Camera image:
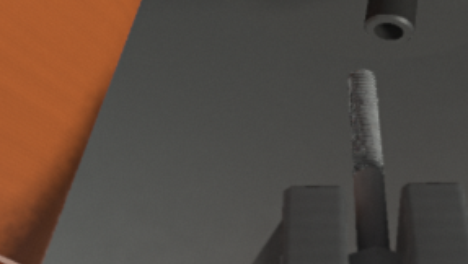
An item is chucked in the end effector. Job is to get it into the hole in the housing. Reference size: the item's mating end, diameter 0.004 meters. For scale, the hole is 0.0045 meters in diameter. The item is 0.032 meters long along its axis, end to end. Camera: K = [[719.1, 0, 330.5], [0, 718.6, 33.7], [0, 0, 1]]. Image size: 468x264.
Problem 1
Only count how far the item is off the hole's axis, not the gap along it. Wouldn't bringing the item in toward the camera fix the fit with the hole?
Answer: Yes
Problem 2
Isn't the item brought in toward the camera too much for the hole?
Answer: No
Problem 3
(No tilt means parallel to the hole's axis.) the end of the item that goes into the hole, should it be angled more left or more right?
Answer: right
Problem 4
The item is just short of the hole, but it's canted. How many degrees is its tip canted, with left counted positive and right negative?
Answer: +9°
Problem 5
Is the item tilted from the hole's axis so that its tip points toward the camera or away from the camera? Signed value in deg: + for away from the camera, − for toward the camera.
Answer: +12
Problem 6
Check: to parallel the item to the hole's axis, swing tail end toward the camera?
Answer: no
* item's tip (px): x=361, y=78
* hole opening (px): x=388, y=31
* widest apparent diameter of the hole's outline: 30 px
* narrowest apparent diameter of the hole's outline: 17 px
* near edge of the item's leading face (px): x=362, y=68
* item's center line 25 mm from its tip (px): x=372, y=233
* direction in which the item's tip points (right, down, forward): [-0.02, -0.69, 0.72]
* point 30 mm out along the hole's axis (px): x=363, y=228
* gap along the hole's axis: 7.6 mm
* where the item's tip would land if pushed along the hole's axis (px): x=368, y=34
